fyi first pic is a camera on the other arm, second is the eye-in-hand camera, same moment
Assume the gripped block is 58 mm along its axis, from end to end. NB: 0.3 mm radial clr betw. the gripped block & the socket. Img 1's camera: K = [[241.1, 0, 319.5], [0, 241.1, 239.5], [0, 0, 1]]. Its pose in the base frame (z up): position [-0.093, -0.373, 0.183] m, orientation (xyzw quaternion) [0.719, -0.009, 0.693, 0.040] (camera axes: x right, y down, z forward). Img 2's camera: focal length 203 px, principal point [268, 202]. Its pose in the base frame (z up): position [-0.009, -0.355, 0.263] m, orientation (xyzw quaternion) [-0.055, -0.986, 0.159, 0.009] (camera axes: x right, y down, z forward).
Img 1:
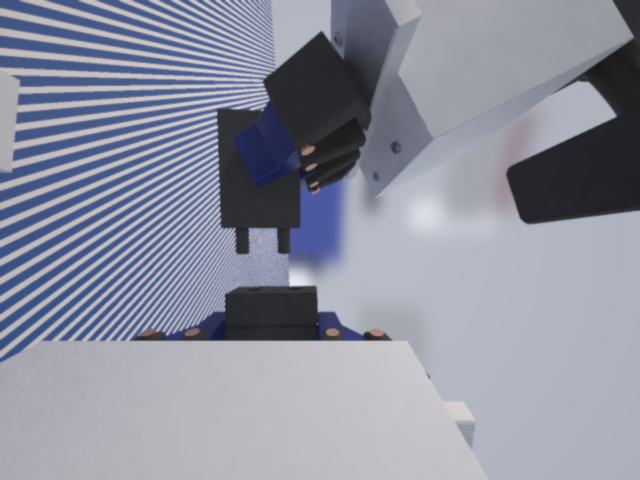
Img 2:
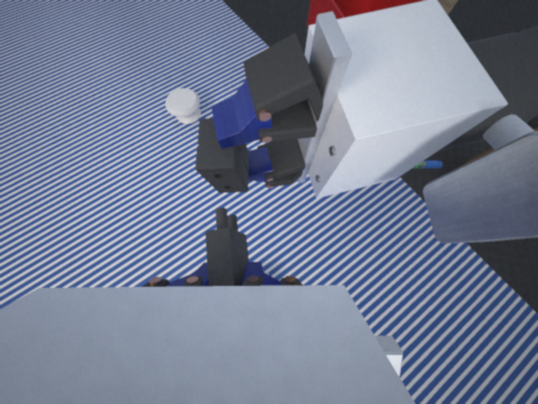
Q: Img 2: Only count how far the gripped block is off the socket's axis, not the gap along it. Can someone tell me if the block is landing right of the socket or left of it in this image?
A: It's landing right of it.
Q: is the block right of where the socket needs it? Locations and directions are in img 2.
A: yes
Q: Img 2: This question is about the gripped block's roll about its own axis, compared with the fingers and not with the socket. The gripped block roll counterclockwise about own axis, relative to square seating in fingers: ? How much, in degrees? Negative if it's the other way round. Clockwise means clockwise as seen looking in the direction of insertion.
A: +7
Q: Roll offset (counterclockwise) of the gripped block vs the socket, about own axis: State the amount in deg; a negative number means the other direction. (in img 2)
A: +4
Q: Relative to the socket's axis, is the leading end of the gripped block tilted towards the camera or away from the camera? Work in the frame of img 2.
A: away
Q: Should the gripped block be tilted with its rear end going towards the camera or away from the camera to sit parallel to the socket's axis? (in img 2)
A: away
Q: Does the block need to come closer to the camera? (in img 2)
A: Yes.
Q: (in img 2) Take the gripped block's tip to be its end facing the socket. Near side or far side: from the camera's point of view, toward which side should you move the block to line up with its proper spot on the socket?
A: Near side
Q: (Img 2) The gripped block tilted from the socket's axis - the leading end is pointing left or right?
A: left
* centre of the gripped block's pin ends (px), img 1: [263, 253]
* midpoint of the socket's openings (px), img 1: [274, 289]
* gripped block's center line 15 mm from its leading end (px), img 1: [262, 219]
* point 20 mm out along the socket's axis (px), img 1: [274, 243]
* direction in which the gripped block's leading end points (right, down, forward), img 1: [0.00, 1.00, 0.09]
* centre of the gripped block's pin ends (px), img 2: [226, 212]
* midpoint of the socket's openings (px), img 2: [225, 182]
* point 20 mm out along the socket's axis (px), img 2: [223, 218]
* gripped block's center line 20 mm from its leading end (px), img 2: [229, 249]
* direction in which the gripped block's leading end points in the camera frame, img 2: [-0.14, -0.95, 0.28]
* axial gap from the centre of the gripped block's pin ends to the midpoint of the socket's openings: 15.7 mm
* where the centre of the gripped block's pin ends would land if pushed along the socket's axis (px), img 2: [228, 185]
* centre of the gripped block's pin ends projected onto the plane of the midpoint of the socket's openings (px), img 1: [263, 289]
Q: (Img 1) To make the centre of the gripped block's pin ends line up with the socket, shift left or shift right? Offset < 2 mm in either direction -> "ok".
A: right
